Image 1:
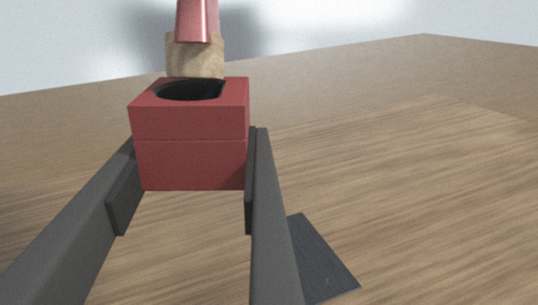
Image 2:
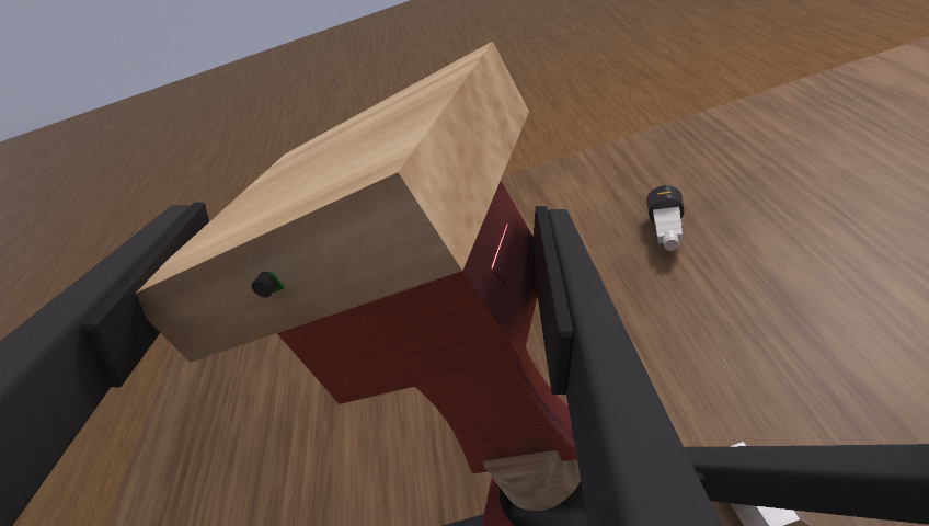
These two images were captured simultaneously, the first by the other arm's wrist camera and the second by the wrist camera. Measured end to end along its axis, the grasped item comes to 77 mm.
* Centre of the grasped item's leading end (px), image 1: (201, 78)
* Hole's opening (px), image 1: (196, 88)
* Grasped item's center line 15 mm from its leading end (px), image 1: (200, 19)
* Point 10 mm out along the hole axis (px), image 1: (192, 49)
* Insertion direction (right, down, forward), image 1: [0.00, 0.90, 0.44]
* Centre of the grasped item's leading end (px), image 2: (545, 472)
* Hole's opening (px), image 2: (552, 486)
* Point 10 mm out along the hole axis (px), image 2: (543, 455)
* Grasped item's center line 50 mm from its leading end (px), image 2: (416, 291)
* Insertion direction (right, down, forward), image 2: [0.26, 0.80, 0.54]
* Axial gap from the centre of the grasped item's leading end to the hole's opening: 2.4 mm
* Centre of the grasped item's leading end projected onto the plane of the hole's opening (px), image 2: (547, 479)
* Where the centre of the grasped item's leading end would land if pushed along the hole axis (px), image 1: (202, 87)
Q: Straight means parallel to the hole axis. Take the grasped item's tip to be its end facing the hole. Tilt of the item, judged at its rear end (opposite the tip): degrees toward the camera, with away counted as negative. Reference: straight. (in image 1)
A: -15°
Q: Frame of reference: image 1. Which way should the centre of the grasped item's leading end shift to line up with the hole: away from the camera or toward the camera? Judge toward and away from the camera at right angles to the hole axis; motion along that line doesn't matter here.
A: Toward
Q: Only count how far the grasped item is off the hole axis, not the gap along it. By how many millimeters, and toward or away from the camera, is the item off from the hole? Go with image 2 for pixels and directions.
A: 1.8 mm away from the camera.
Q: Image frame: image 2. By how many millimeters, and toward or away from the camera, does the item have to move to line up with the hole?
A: 1.8 mm toward the camera.
